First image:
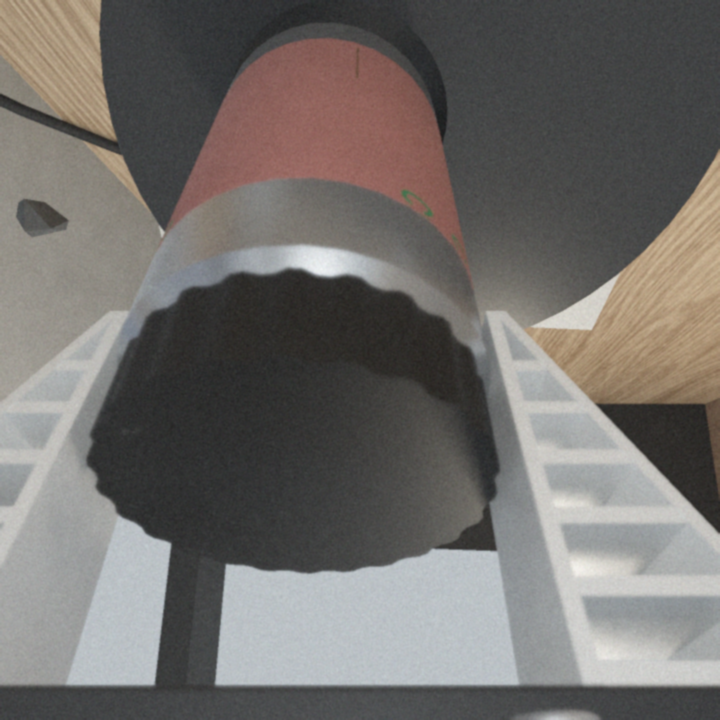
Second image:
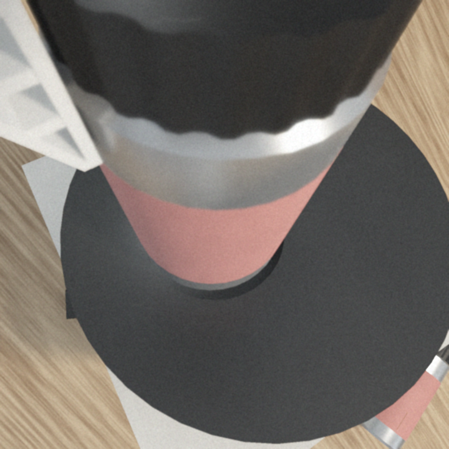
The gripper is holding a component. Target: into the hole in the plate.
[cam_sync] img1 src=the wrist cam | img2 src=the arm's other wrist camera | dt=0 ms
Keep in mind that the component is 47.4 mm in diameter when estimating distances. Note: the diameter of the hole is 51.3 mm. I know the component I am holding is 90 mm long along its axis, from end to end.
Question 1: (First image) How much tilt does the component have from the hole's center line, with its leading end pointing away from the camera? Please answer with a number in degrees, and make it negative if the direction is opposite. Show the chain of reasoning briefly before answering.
If it were straight, the component would be seen about 25° from end-on
It's seen about 25° from end-on
Its tail end leans 25 - 25 = 0°
Answer: 0

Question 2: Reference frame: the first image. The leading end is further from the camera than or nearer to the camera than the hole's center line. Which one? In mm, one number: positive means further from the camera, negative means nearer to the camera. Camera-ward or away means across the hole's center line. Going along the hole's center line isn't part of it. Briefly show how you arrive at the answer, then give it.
The first image: leading end at (331, 137), hole at (339, 123)
The second image: leading end at (210, 222), hole at (214, 229)
Let g be the gap along the axis, d the offset away from the first image's camera, and s the offset to the right in the first image
s ≈ -1.7 mm
In the first image it looks 3.1 mm out along the axis: 0.4 g + 0.92 d + 0.01 s = 3.1
In the second image it looks 2.3 mm out along the axis: 0.36 g - 0.8 d + 0.48 s = 2.3
Solving: g = 8.2 mm, d = -0.2 mm
Answer: -0.2
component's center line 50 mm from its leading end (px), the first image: (318, 273)
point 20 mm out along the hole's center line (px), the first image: (336, 163)
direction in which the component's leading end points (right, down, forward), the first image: [0.00, -0.72, 0.69]
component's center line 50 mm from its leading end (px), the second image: (215, 130)
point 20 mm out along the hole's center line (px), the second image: (216, 206)
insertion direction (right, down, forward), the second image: [-0.06, 0.38, 0.92]
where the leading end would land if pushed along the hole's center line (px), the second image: (210, 230)
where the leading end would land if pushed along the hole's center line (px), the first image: (332, 122)
